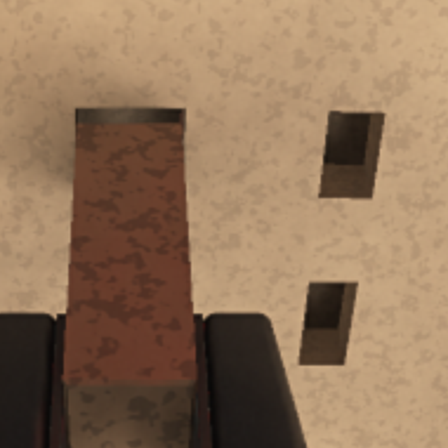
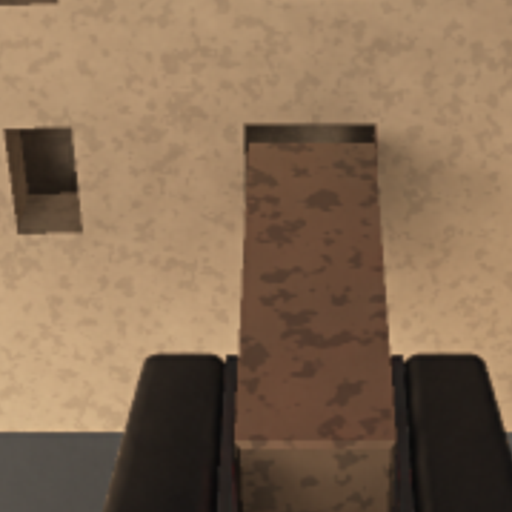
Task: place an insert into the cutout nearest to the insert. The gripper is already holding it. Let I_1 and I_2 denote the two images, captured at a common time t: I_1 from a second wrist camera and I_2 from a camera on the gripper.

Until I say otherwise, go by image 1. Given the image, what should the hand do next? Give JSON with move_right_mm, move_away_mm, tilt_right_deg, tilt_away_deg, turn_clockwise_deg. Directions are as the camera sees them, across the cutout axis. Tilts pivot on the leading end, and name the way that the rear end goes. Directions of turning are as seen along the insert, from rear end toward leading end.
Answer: {"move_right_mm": 0.1, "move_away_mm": 0.0, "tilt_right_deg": 0, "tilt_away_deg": 0, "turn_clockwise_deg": 0}
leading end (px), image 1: x=129, y=164
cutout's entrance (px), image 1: x=129, y=153
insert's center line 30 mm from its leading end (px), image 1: x=129, y=357
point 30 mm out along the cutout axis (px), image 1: x=131, y=341
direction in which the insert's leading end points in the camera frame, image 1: [0.00, -0.71, 0.70]
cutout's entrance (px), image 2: x=310, y=179
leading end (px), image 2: x=311, y=192
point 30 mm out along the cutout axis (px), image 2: x=312, y=399
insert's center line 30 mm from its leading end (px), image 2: x=314, y=418
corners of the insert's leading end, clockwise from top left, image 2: x=248, y=140, x=374, y=140, x=371, y=241, x=251, y=242
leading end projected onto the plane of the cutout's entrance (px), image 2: x=311, y=179
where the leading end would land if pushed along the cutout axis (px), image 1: x=129, y=153
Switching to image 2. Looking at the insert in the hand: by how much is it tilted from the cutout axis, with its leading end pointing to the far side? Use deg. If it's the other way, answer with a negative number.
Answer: 0
